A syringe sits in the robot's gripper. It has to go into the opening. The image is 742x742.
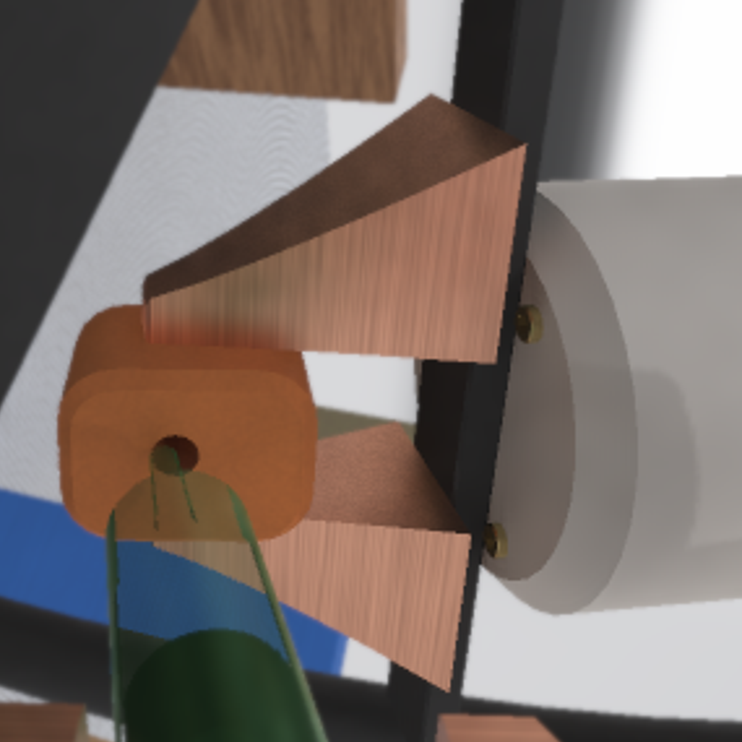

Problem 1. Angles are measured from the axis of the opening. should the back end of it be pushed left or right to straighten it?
left
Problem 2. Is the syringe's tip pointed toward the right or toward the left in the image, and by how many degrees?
Toward the left, 6°
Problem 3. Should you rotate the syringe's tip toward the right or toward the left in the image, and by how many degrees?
Toward the right, 6°
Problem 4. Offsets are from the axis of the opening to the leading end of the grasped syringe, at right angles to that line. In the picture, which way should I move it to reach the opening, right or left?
right
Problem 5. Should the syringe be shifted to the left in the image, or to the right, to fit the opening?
It should be shifted to the right.
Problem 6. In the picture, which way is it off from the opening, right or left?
left
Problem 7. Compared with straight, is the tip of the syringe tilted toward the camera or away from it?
The tip is tilted 8° away from the camera.
